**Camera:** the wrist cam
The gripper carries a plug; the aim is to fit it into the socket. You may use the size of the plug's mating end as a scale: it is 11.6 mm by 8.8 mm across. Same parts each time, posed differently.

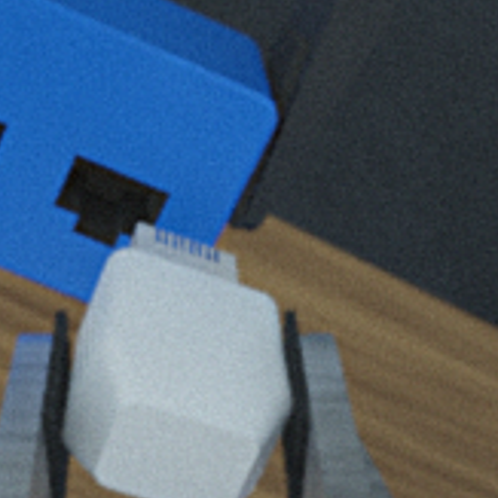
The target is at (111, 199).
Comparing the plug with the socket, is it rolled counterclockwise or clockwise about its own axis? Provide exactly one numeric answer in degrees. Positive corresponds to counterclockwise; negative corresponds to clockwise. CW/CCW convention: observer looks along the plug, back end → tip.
4

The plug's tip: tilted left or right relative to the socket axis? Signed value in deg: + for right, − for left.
0

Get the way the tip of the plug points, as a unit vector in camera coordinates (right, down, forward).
[-0.04, -0.38, 0.92]

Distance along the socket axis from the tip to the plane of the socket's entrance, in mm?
7.5 mm

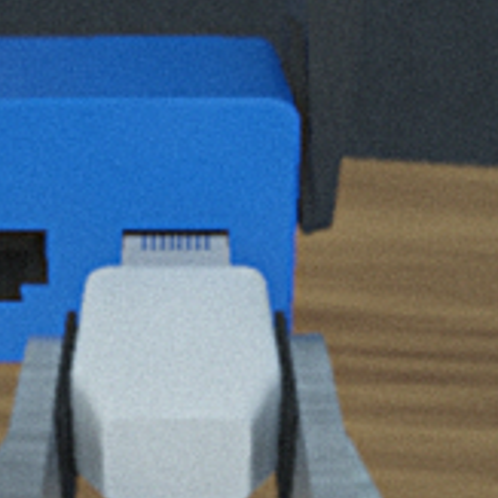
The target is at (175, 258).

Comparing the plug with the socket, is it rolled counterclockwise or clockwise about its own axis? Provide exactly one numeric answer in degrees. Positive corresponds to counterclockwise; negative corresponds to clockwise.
0

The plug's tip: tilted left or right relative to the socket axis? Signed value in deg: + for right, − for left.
0

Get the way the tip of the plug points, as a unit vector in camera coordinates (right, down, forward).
[-0.04, -0.39, 0.92]

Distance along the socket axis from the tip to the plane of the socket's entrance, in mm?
1.1 mm
